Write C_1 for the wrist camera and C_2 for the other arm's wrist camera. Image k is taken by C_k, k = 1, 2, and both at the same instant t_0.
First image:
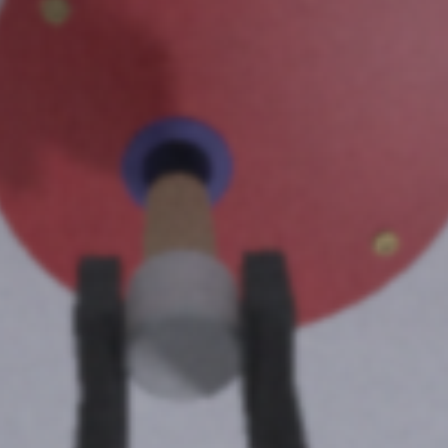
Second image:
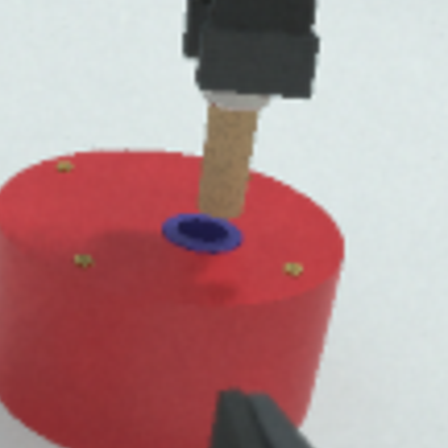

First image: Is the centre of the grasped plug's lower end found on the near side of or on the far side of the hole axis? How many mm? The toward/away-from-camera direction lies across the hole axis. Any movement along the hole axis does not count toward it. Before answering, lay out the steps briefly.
The first image: tip at (177, 203), hole at (176, 171)
The second image: tip at (219, 209), hole at (202, 230)
Let g be the gap along the axis, d the offset away from the first image's camera, and s the offset to the right in the first image
s ≈ -0.1 mm
In the first image it looks 5.7 mm out along the axis: 0.45 g + 0.89 d = 5.7
In the second image it looks 5.7 mm out along the axis: 0.9 g + 0.09 d + 0.42 s = 5.7
Solving: g = 6.0 mm, d = 3.3 mm
So: Far side, 3.3 mm
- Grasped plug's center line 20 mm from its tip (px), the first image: (180, 265)
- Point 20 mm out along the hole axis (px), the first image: (179, 227)
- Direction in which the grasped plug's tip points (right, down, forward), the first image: [0.01, -0.50, 0.87]
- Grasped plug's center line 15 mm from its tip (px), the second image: (227, 152)
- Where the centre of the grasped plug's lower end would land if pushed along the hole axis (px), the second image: (216, 231)
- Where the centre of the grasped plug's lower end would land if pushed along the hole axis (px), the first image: (176, 187)
